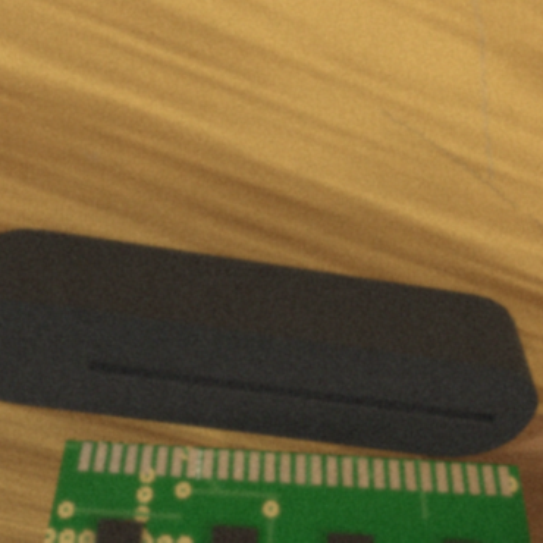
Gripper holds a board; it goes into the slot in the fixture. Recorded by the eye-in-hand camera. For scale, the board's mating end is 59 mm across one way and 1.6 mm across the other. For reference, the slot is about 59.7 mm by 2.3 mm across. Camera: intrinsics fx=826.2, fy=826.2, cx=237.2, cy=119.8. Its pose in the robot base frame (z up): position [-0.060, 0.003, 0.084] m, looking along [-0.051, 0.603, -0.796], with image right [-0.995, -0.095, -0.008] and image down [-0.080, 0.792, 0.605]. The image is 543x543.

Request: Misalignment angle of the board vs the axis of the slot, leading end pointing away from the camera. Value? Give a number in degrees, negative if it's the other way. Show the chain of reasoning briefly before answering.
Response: Leading end at [289, 453]
10 mm back along its center line: [287, 534]
If it were straight, that would be at [292, 529]
The difference has a component of 6.0 px farther from the camera
At about 4.04 px/mm, that's 6.0 / 4.04 = 1.5 mm
Its back end leans asin(1.5 / 10) = 9° that way, so its leading end points closer to the camera
Final answer: -9
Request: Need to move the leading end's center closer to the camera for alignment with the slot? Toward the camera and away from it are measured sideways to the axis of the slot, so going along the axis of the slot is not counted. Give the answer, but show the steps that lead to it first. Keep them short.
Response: Leading end at [289, 453], slot at [297, 394]
Gap along the axis ≈ 10.5 mm
Pushed straight in, it lands at [286, 385]
Its miss has a component of 9.5 px closer to the camera
Scale that way ≈ 4.21 px/mm
Offset = 9.5 / 4.21 = 2.3 mm
Final answer: No
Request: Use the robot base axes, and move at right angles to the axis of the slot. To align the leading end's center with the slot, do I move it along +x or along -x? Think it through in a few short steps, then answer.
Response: Move right ≈ 1.5 mm, along [-0.99, -0.16, 0.00]
Move farther from the camera ≈ 2.3 mm, along [-0.16, 0.99, 0.00]
x: 1.5 × -0.99 + 2.3 × -0.16 = -1.9 mm
Final answer: -x
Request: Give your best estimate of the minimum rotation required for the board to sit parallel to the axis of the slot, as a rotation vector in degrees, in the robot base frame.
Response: [9, -2, 0]
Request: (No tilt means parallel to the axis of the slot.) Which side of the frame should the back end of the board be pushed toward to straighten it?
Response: Right
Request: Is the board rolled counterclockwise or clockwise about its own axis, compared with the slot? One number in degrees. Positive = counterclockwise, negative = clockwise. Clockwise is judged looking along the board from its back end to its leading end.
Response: 11
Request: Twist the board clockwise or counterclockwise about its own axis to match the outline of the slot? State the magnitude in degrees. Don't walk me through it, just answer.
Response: 11° clockwise
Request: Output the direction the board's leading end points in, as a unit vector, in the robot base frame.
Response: [-0.04, -0.16, -0.99]
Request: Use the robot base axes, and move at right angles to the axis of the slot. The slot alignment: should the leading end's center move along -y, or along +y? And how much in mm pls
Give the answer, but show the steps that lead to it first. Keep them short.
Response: Move right ≈ 1.5 mm, along [-0.99, -0.16, 0.00]
Move farther from the camera ≈ 2.3 mm, along [-0.16, 0.99, 0.00]
y: 1.5 × -0.16 + 2.3 × 0.99 = 2.0 mm
Final answer: 2.0 mm +y
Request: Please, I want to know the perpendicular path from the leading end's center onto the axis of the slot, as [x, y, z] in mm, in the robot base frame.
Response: [-1.8, 2.0, 0.0]
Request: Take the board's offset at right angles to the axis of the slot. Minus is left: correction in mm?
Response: 1.5 mm
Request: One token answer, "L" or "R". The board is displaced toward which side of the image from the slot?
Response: L
